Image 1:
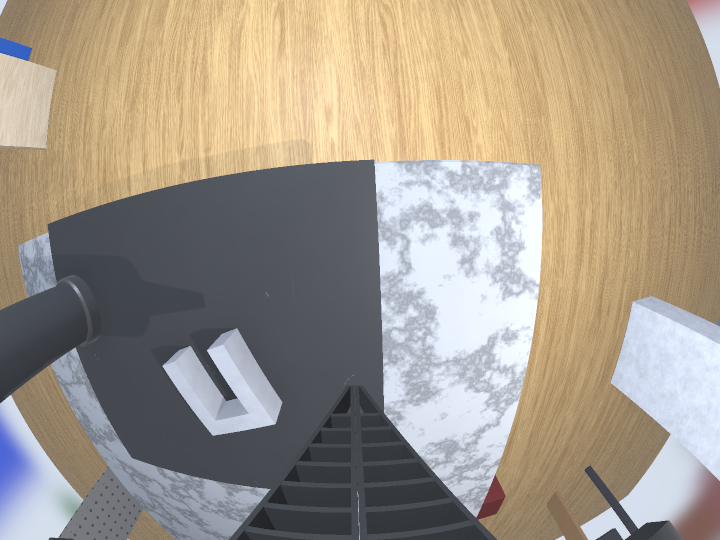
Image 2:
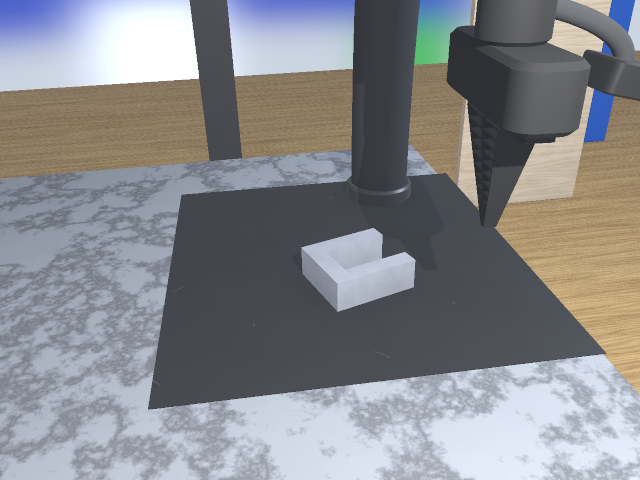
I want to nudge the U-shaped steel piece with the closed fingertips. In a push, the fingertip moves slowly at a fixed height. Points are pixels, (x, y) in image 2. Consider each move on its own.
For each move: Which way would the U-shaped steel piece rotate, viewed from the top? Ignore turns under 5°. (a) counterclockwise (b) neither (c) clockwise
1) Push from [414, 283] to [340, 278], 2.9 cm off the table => c
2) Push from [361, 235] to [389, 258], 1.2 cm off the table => c
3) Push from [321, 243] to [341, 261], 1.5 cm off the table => b
